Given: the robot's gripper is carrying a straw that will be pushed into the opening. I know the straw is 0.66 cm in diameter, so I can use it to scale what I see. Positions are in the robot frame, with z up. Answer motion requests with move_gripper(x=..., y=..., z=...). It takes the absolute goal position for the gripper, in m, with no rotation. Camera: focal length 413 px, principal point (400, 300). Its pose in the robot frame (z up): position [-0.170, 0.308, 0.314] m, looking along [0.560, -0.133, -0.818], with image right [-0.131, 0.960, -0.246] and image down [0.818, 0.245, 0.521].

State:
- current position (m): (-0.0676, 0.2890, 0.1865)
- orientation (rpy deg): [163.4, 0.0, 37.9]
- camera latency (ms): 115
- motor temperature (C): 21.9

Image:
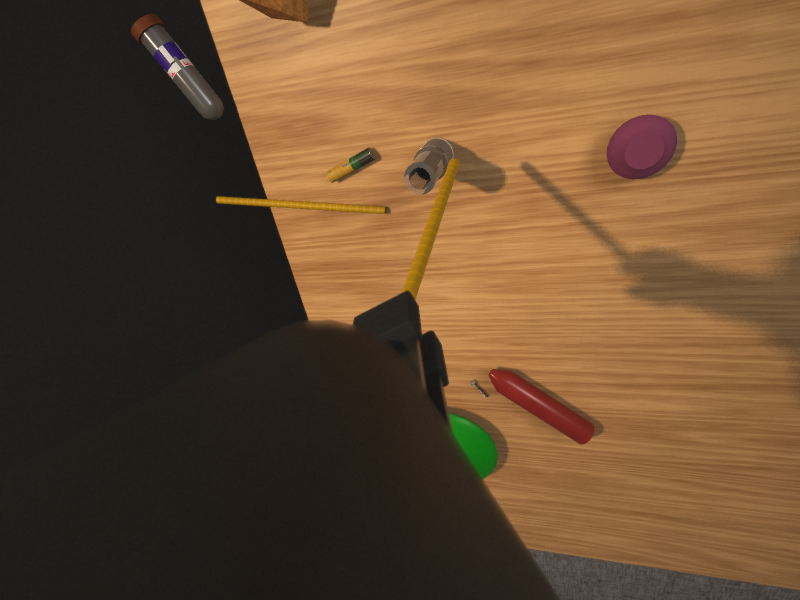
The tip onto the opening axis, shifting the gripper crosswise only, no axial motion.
move_gripper(x=-0.0535, y=0.2689, z=0.1865)
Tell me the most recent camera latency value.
115 ms
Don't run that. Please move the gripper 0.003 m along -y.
move_gripper(x=-0.0676, y=0.2860, z=0.1865)
